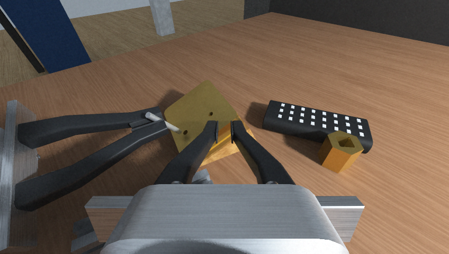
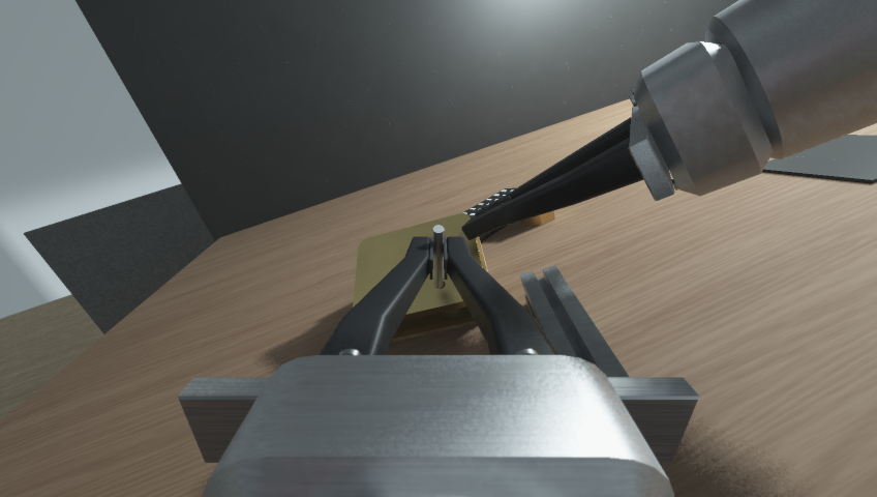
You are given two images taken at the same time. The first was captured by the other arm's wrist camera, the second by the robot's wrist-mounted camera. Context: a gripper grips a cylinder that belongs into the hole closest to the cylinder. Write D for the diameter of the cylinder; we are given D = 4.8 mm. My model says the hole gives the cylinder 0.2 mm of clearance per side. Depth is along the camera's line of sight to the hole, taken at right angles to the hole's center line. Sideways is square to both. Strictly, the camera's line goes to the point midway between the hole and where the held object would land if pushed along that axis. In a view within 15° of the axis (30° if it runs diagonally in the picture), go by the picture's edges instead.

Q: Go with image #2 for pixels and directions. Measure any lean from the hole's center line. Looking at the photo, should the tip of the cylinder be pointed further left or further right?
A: It should be pointed further right.

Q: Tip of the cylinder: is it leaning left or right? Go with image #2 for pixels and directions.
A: Left.

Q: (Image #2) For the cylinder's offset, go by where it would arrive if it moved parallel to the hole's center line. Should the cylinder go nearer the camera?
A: No

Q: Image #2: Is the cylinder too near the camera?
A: Yes

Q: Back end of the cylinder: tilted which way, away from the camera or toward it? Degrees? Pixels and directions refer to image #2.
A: Toward the camera, 7°

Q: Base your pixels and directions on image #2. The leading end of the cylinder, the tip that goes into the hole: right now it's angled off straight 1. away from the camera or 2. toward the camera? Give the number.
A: 1
